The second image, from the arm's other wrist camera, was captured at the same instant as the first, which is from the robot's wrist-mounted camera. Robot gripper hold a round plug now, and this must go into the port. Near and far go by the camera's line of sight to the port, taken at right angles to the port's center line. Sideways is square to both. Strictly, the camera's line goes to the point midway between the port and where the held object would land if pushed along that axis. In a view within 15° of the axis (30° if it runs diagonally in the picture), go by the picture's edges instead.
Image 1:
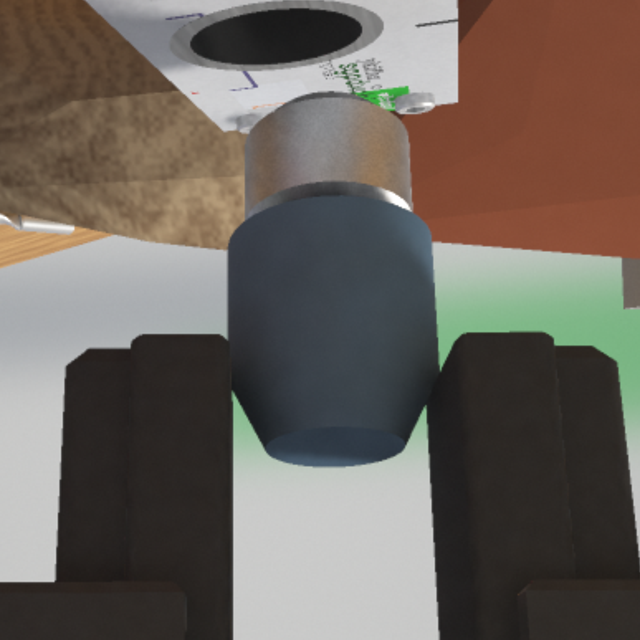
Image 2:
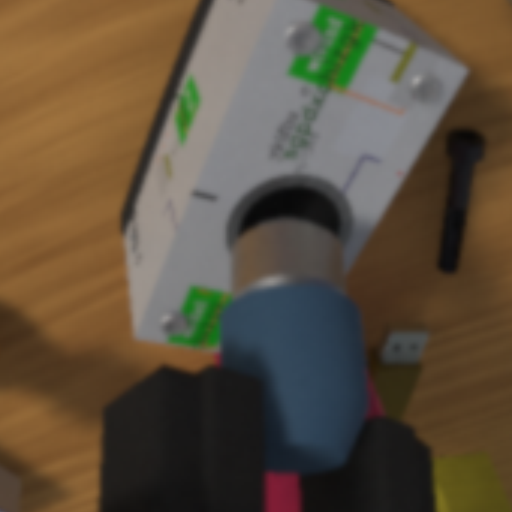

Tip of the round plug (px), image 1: (325, 126)
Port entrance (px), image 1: (275, 38)
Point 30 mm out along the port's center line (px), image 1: (296, 336)
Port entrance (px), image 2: (290, 230)
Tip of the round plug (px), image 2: (286, 241)
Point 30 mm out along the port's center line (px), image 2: (339, 354)
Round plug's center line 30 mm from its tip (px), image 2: (295, 426)
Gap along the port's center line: 0.0086 m
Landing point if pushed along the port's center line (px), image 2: (274, 211)
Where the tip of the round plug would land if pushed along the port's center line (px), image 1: (319, 40)
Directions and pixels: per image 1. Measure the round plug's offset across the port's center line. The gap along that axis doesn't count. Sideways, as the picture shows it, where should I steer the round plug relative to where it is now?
Further left
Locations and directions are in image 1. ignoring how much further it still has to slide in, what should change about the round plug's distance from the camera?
make it closer
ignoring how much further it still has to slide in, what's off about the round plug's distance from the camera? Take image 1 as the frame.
it's too far
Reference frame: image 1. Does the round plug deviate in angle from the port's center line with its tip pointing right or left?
Right
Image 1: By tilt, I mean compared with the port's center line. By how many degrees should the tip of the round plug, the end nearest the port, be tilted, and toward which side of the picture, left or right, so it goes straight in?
2° to the left
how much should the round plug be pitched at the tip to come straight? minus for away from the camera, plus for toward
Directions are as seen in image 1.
+21°
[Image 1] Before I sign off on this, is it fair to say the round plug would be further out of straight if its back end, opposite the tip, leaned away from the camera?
No
